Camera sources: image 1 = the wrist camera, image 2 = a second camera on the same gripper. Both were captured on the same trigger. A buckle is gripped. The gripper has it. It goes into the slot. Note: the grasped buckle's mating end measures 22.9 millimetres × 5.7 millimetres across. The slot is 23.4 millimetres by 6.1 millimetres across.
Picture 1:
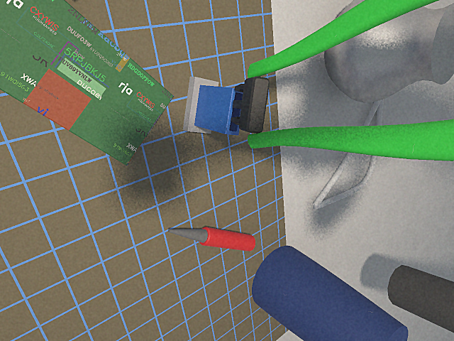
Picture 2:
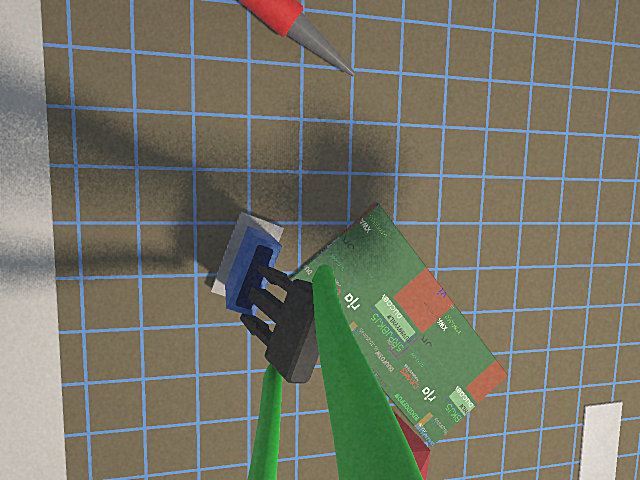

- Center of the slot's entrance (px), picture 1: [236, 112]
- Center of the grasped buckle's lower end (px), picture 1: [237, 104]
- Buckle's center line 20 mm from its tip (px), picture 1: [247, 105]
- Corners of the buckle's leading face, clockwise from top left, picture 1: [234, 86], [244, 87], [239, 122], [230, 121]
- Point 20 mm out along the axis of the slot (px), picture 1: [257, 116]
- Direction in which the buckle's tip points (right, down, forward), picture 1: [-0.24, -0.21, 0.95]
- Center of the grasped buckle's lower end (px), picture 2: [256, 293]
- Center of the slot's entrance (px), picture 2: [254, 277]
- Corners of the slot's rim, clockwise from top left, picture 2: [257, 243], [274, 249], [250, 310], [234, 305]
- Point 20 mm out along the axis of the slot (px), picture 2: [259, 290]
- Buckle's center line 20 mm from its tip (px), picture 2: [283, 316]
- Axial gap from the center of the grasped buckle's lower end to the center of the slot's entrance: 2.7 mm
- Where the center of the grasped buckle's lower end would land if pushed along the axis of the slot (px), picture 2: [255, 291]
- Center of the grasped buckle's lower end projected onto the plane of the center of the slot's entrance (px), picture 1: [234, 104]
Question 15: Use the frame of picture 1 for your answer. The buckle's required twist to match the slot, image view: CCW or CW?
CW
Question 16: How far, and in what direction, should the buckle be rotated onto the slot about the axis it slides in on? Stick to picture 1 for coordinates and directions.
2 degrees clockwise
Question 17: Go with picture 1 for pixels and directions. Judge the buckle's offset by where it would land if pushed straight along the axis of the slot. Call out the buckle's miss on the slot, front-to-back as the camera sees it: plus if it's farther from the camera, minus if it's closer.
-2.2 mm
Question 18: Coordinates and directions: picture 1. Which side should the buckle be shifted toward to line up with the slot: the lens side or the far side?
the far side
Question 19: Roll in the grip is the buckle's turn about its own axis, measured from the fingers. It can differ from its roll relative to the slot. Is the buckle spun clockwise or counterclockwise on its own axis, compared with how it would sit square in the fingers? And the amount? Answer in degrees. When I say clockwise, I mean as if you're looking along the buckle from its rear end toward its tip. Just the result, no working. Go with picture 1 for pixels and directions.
4 deg clockwise
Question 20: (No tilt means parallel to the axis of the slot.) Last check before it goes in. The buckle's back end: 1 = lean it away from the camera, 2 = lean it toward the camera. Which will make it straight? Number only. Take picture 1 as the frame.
1
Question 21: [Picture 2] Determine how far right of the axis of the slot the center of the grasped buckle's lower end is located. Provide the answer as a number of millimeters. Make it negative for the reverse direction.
+0.4
